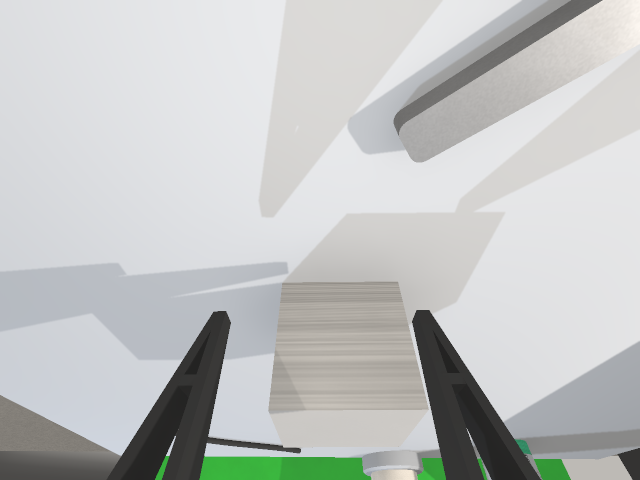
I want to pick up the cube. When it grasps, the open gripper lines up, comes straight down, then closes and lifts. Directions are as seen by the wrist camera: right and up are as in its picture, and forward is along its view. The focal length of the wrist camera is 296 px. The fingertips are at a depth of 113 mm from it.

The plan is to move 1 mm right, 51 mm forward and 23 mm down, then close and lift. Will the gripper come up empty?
Yes.

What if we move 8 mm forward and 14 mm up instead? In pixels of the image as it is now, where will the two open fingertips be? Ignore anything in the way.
(235, 278) and (407, 277)

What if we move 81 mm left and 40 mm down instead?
(16, 422) and (201, 421)

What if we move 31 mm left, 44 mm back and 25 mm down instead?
(36, 475) and (341, 473)

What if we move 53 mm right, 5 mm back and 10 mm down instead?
(368, 349) and (563, 348)

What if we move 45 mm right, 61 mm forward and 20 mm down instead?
(337, 324) and (458, 324)
